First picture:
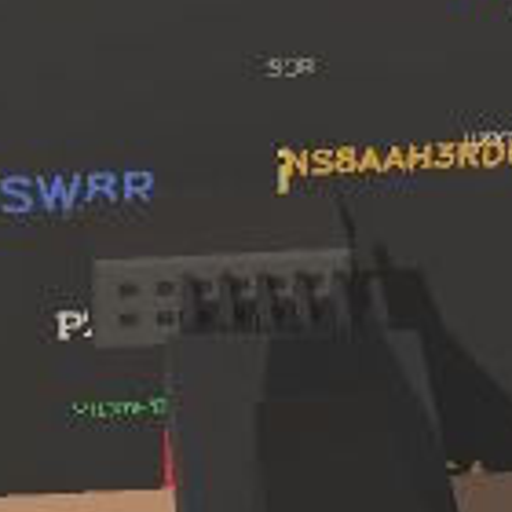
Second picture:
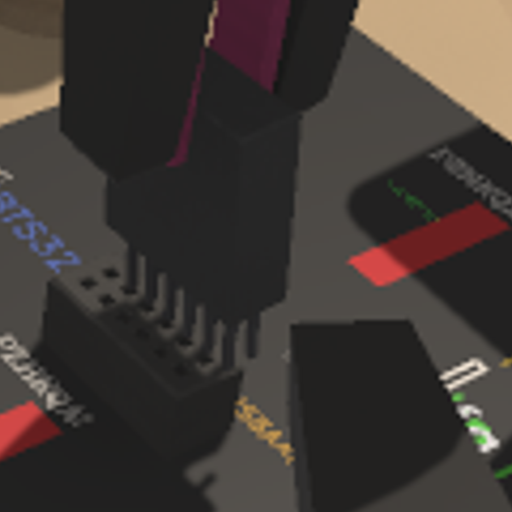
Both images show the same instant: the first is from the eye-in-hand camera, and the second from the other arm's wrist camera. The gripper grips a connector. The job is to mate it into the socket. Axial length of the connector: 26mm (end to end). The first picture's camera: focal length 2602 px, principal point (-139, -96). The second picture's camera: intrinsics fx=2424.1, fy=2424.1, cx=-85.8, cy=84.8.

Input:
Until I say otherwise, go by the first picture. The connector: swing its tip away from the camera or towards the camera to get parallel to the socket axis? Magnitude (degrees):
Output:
5° away
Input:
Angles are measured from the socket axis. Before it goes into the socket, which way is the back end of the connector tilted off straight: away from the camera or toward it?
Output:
The back end is tilted 5° away from the camera.
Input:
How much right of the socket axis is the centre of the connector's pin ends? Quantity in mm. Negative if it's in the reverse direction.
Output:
3.8
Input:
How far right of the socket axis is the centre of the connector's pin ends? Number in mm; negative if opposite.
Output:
3.8
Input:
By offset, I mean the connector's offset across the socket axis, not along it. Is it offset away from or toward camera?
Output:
Toward
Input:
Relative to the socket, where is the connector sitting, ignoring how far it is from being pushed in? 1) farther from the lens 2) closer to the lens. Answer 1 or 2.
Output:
2
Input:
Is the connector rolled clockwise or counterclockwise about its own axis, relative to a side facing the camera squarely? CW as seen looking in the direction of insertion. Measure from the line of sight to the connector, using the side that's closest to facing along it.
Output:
clockwise
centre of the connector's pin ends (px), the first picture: (278, 297)
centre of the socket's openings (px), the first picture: (221, 302)
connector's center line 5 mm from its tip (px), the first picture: (286, 349)
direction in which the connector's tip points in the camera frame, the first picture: [0.02, -0.56, 0.83]
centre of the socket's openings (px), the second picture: (145, 319)
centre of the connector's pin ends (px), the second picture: (190, 319)
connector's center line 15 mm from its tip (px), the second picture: (197, 183)
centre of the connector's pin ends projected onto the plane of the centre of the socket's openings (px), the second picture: (186, 337)
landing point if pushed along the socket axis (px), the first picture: (274, 279)
